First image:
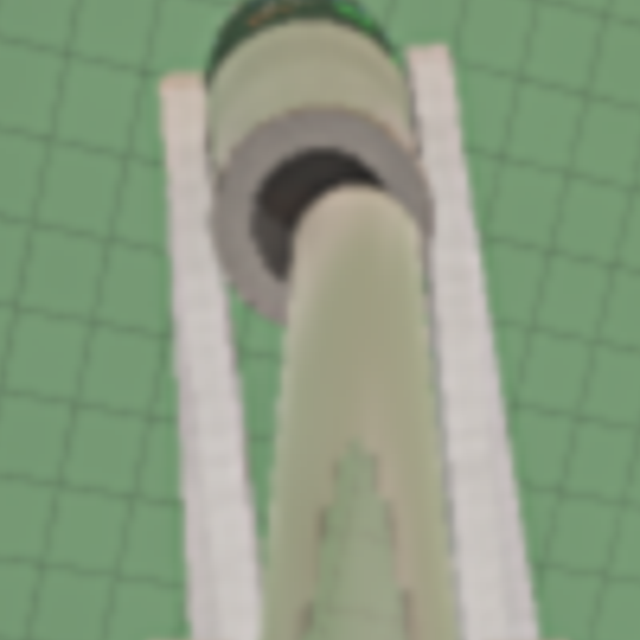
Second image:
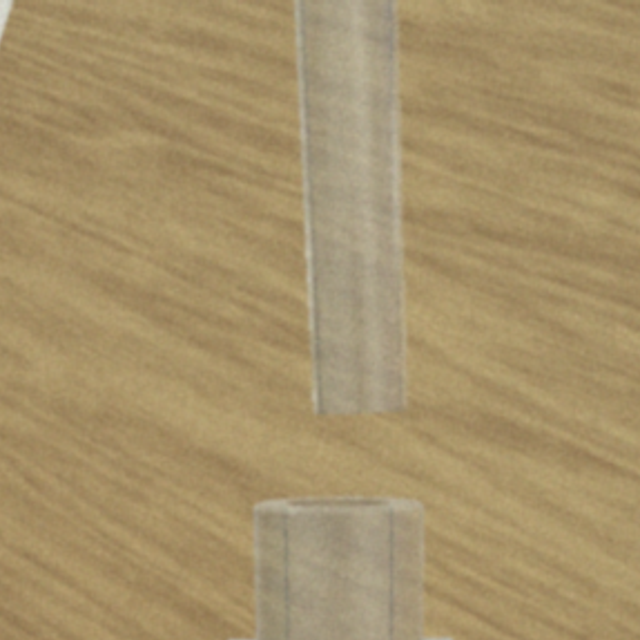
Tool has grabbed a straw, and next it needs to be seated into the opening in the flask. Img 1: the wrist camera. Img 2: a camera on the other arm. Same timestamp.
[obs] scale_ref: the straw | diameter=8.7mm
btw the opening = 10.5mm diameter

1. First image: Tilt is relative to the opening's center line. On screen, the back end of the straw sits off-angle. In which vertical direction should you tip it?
Up
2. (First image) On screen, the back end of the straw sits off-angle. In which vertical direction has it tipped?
Down
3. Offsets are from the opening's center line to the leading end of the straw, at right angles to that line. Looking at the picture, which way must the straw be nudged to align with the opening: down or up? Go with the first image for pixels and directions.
Up
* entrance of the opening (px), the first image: (322, 221)
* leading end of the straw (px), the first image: (357, 250)
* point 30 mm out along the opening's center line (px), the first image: (332, 287)
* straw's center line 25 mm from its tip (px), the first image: (357, 328)
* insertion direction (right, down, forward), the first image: [-0.02, -0.33, 0.95]
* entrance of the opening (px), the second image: (338, 502)
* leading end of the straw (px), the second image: (360, 411)
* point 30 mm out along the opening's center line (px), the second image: (336, 166)
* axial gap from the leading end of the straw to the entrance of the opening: 8.5 mm
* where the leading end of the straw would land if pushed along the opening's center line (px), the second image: (361, 503)
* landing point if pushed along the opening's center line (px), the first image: (353, 232)
